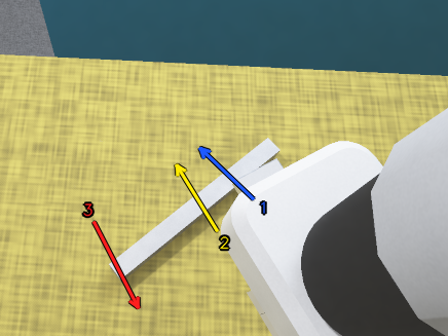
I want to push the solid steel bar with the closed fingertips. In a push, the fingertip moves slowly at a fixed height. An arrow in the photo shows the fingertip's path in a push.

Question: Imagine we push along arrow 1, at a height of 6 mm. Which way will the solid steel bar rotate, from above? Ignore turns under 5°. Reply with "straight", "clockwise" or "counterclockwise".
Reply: counterclockwise
